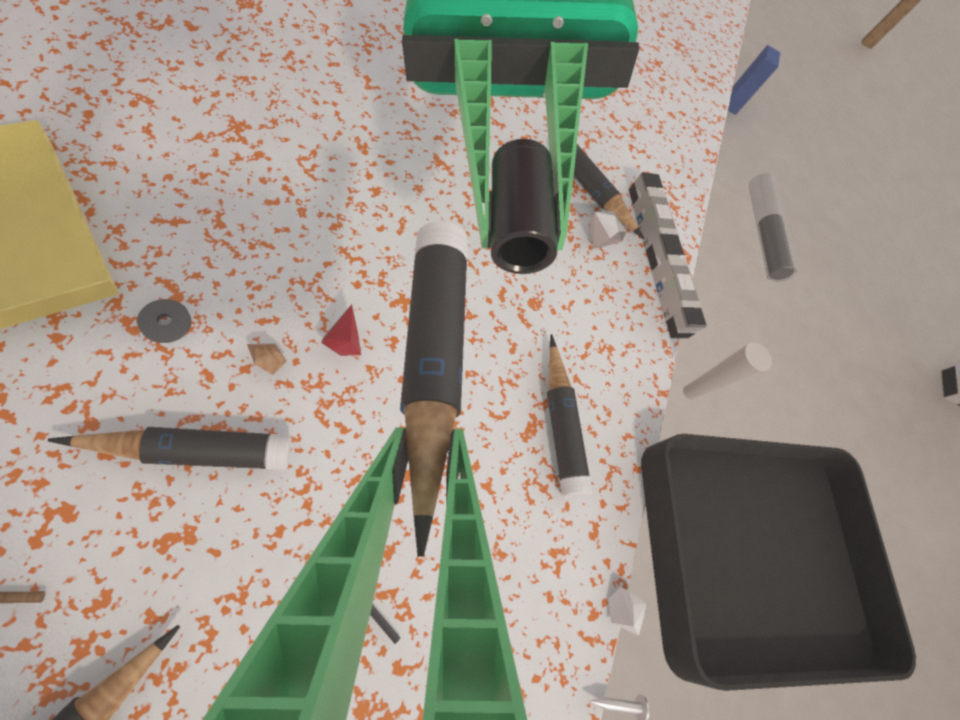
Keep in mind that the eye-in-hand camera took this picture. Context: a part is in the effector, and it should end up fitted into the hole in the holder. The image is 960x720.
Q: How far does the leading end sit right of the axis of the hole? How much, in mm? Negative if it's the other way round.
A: -30.6
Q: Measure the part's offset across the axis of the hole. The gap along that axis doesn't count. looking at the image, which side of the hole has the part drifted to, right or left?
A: left
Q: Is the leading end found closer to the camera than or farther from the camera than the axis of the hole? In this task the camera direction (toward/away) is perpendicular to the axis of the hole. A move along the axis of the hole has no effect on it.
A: Closer
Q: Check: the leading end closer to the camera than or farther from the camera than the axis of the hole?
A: Closer
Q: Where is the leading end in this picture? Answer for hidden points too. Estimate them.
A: (442,237)
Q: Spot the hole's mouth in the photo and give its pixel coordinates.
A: (523,254)
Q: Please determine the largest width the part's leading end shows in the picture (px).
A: 46
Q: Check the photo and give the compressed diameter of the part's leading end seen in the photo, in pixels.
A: 30
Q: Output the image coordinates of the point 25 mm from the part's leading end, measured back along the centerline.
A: (438,295)
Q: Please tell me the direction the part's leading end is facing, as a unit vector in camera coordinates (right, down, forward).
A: [0.02, -0.89, 0.45]
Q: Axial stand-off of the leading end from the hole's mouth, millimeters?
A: 7.6 mm
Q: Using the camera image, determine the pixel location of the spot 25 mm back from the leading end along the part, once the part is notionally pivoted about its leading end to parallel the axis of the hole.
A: (438,295)
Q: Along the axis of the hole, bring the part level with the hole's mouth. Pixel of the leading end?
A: (443,220)
